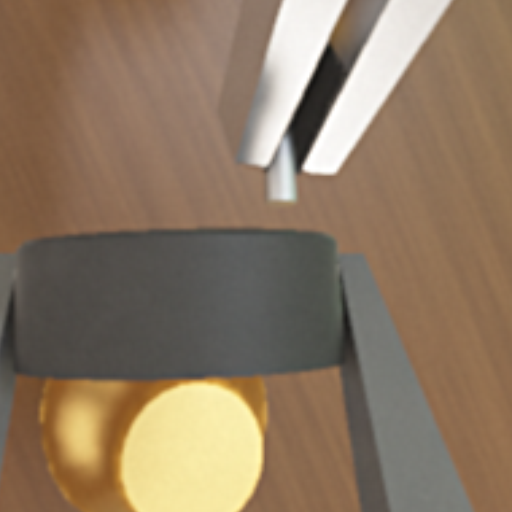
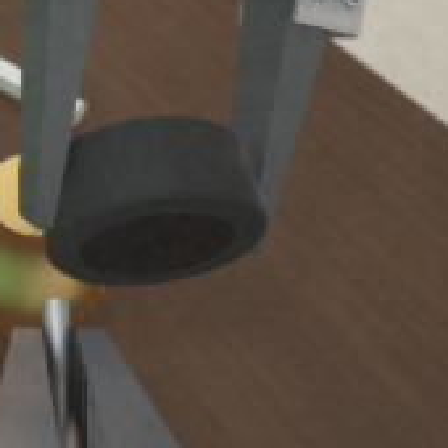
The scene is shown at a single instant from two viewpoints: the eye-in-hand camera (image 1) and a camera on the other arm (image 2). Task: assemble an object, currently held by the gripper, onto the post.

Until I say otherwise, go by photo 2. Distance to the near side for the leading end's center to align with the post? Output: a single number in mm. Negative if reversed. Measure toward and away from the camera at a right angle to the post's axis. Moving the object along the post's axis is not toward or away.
-4.8
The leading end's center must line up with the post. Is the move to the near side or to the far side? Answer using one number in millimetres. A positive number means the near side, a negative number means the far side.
-4.8
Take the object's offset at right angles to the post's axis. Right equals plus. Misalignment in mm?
21.2 mm
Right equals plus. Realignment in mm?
-21.2 mm
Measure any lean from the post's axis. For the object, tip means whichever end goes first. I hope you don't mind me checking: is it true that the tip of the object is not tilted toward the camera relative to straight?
No
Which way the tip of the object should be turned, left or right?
It should be turned to the left.
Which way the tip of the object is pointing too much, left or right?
It points too much to the right.
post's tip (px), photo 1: (280, 202)
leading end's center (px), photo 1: (177, 241)
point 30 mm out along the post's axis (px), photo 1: (285, 399)
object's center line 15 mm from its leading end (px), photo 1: (179, 351)
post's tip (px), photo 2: (56, 302)
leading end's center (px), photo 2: (156, 246)
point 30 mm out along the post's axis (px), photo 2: (50, 165)
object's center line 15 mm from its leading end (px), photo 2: (141, 179)
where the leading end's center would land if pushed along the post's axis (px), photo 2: (162, 292)
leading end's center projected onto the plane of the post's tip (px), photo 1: (177, 180)
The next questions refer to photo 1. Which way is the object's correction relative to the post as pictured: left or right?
Right
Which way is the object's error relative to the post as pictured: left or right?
Left
